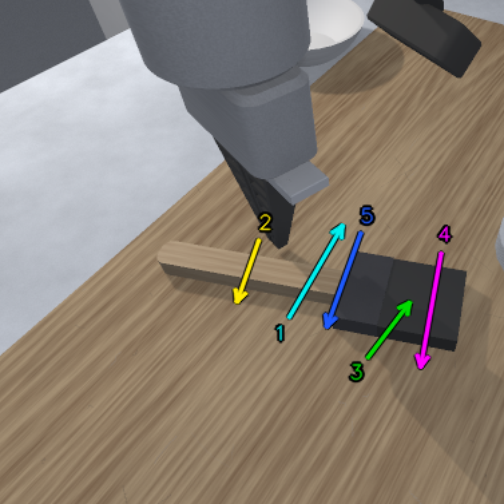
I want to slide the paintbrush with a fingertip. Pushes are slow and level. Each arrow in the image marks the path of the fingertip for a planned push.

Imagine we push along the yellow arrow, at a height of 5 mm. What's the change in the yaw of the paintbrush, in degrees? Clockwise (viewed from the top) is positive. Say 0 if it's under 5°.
-22
